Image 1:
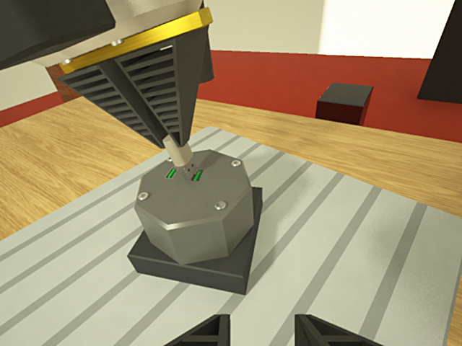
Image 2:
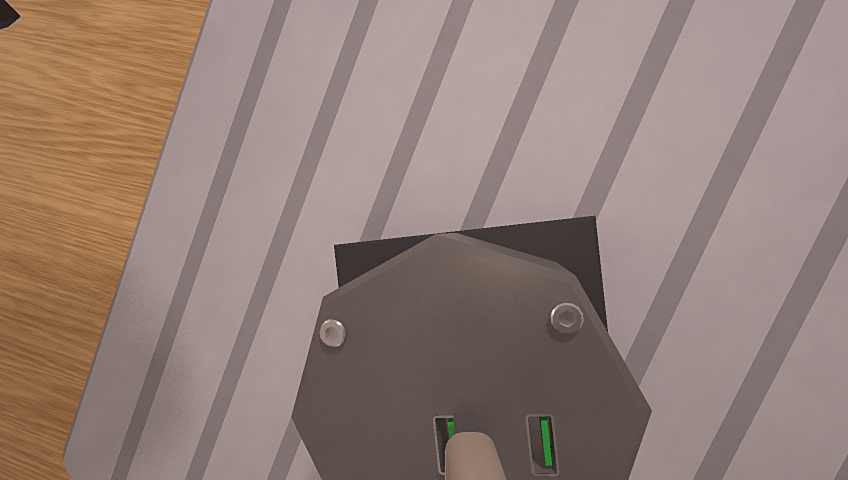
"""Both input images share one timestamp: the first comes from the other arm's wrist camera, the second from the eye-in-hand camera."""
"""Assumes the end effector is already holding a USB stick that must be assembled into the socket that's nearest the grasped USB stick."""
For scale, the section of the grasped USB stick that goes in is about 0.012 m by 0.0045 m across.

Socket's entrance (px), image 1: [198, 174]
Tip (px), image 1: [191, 174]
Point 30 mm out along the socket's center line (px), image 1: [189, 137]
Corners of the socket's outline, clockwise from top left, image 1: [198, 169], [204, 169], [198, 180], [191, 180]
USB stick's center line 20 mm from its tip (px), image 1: [179, 150]
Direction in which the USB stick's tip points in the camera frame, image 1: [0.29, 0.78, 0.55]
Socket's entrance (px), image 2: [448, 445]
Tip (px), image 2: [463, 439]
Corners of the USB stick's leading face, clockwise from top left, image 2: [453, 411], [474, 411], [474, 467], [453, 467]
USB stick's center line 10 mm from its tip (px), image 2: [468, 465]
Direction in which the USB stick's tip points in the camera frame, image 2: [0.00, 0.00, 1.00]
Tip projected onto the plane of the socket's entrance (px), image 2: [464, 434]
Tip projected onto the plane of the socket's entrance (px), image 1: [191, 176]

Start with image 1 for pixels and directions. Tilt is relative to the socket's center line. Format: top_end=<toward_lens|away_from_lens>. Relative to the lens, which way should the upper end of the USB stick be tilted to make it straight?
top_end=toward_lens

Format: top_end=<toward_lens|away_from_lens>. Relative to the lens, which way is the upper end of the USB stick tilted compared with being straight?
top_end=away_from_lens

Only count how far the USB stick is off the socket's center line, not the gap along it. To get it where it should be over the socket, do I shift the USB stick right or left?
right

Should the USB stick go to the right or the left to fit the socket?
It should go to the right.

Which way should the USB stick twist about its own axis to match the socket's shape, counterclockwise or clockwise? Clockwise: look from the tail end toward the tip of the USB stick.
Counterclockwise

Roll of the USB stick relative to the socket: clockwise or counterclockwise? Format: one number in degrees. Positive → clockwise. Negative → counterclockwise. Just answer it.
6.3

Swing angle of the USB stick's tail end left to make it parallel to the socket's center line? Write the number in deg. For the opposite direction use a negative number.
-10.5
